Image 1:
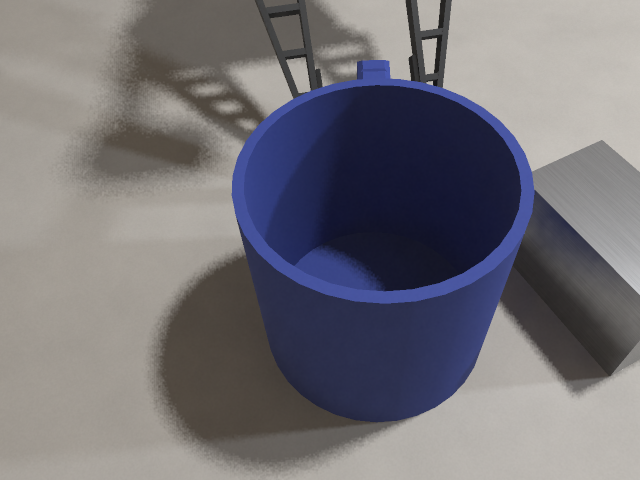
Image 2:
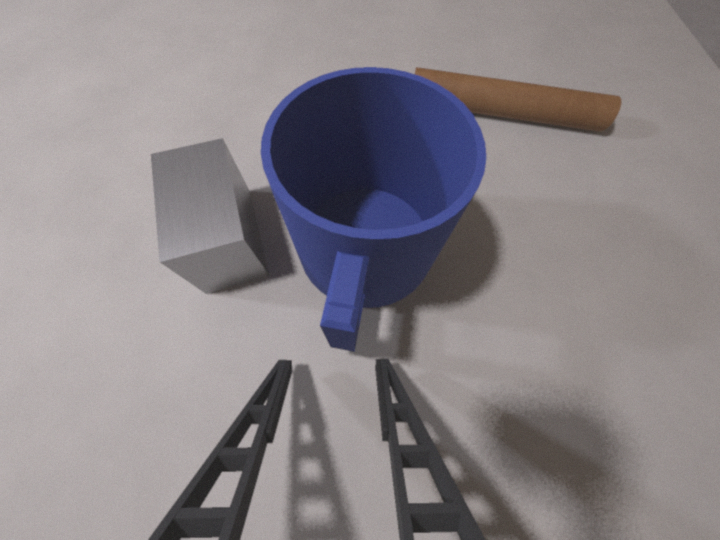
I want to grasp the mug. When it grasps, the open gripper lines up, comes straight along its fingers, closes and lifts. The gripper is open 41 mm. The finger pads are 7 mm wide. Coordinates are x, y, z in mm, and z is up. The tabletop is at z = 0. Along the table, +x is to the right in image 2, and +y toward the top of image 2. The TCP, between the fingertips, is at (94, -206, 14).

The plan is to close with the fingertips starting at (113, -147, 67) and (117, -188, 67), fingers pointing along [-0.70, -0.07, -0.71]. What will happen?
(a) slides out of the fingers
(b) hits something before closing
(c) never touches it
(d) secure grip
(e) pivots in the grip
d
